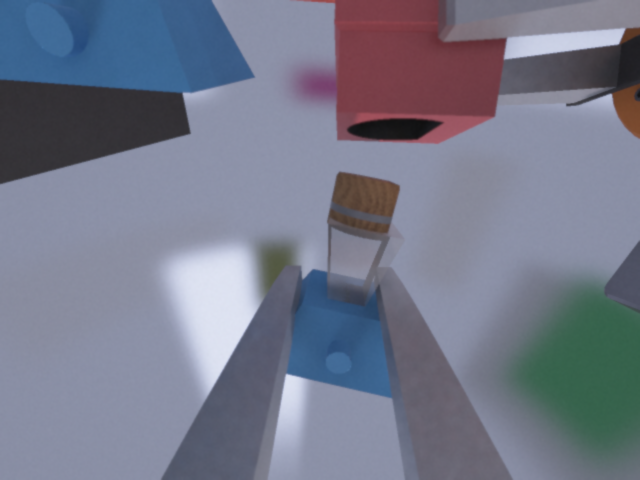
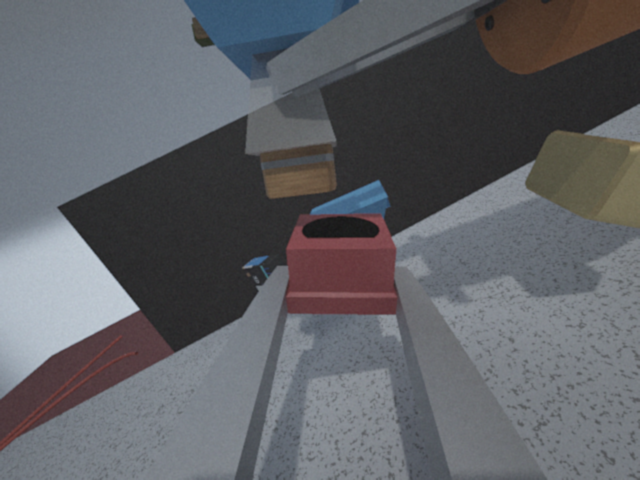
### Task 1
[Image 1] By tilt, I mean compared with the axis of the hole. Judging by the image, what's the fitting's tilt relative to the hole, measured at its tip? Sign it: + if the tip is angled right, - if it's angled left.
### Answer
9°
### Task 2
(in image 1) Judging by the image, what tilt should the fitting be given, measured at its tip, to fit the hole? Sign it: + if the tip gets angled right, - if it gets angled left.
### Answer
-9°
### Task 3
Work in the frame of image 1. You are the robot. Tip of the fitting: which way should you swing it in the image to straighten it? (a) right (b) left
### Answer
b
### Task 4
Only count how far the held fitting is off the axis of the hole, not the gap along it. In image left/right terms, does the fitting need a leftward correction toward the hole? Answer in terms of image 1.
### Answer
No
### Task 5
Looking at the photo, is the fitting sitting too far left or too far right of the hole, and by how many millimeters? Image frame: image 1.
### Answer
Too far left, 6.7 mm
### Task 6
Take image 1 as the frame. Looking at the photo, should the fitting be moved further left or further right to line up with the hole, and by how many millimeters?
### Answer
Further right, 6.7 mm
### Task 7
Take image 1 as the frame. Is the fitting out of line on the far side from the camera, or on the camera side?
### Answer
On the far side from the camera, 14.9 mm.
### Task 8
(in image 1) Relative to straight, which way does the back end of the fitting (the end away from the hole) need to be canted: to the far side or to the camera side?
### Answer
Camera side
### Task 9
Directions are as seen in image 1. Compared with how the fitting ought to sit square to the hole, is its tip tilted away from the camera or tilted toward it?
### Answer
Toward it
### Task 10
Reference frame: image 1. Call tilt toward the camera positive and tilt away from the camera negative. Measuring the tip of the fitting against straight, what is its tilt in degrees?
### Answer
+5°
